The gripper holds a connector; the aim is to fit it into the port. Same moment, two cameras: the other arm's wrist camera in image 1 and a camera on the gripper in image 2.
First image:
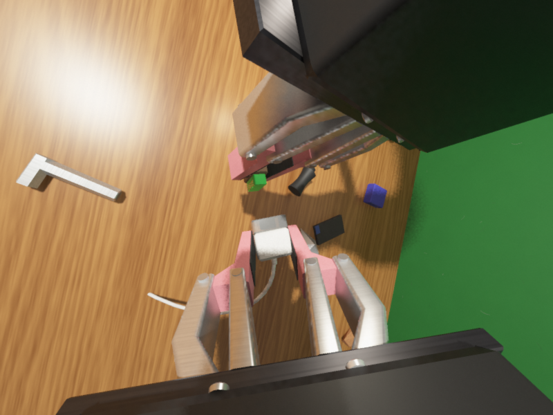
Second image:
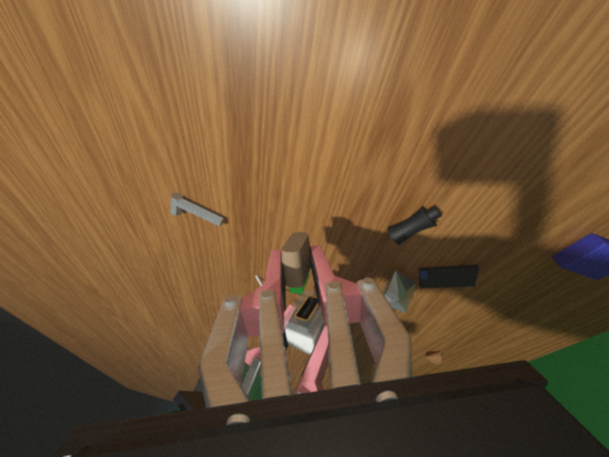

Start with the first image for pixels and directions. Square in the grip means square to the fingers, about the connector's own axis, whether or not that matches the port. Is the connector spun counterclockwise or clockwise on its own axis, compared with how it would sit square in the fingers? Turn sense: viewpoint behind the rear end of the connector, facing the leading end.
Clockwise
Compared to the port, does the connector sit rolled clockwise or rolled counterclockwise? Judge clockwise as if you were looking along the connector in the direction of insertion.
Counterclockwise
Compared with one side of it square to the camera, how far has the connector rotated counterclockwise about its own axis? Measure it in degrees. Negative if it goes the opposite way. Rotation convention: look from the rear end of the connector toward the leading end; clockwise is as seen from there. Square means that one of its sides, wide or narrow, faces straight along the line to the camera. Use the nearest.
18
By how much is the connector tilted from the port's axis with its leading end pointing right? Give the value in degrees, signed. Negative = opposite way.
-1
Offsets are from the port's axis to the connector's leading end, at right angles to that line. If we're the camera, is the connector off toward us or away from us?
toward us
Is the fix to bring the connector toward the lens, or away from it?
Away from the lens, 2.4 mm.
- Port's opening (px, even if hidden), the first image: (266, 218)
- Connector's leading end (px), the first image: (257, 188)
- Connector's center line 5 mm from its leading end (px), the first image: (255, 180)
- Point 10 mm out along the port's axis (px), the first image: (263, 204)
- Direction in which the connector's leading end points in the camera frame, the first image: [0.18, 0.98, -0.09]
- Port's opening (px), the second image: (308, 307)
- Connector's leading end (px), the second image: (300, 283)
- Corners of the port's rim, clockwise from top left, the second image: (309, 296), (320, 299), (307, 320), (295, 316)
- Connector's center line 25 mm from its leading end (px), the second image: (296, 248)
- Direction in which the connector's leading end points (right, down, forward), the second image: [0.08, 0.91, 0.41]
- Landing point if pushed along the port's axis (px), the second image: (303, 308)
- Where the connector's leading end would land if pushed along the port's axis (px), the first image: (263, 219)
